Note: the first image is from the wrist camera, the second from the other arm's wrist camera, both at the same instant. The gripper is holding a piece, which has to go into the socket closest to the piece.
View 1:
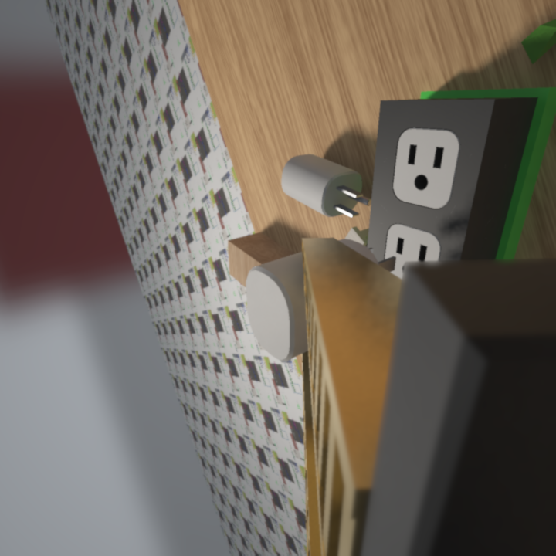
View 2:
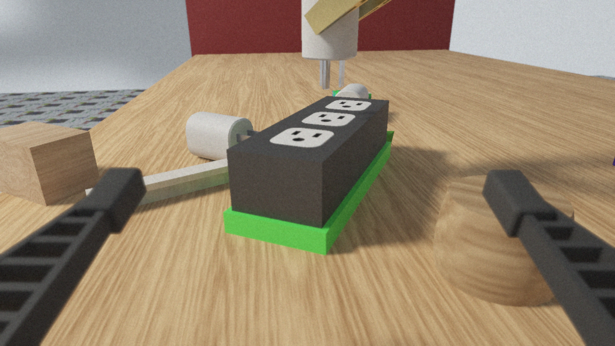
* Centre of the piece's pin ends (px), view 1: (381, 268)
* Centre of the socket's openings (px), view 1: (409, 259)
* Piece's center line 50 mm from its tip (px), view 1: (296, 303)
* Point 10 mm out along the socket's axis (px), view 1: (396, 264)
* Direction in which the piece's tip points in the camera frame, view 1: [0.81, -0.28, 0.52]
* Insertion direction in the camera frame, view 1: [0.81, -0.28, 0.51]
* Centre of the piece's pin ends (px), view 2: (329, 87)
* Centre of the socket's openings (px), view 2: (329, 118)
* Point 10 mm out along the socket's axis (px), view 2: (329, 102)
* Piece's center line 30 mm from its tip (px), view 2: (330, 36)
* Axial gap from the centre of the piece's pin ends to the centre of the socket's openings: 19.5 mm
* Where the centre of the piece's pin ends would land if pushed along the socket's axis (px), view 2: (328, 118)
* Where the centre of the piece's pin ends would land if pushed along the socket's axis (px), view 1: (408, 258)
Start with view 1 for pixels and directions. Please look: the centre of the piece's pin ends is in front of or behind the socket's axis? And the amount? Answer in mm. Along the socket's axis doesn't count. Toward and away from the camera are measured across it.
Behind, 0.1 mm
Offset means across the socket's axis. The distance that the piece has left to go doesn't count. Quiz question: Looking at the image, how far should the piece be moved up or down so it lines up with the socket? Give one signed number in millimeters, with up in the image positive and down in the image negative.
-0.8 mm
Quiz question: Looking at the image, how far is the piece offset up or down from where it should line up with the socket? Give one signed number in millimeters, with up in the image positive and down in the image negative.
+0.8 mm
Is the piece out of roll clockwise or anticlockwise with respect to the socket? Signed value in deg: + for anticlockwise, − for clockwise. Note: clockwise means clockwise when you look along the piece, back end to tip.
0
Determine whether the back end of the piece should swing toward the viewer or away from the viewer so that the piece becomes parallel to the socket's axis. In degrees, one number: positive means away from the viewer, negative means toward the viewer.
0
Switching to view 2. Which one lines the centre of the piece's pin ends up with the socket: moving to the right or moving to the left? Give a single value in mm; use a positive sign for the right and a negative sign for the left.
+0.4
